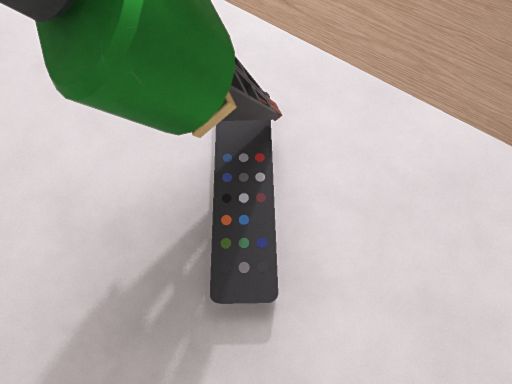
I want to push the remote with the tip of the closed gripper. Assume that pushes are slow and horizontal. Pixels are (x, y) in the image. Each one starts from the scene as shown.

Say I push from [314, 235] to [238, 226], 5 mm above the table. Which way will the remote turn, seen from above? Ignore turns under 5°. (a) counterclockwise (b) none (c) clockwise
c

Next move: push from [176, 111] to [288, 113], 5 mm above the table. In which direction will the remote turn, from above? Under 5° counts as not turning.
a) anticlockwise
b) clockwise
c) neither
b

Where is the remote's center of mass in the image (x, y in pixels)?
[244, 187]

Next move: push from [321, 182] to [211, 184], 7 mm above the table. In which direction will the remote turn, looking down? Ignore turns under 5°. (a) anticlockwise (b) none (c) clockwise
a

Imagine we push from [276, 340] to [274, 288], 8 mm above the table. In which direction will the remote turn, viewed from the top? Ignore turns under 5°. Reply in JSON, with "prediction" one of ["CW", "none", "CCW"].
{"prediction": "none"}

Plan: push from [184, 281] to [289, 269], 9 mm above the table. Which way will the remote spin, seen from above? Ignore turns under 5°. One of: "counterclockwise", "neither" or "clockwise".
counterclockwise
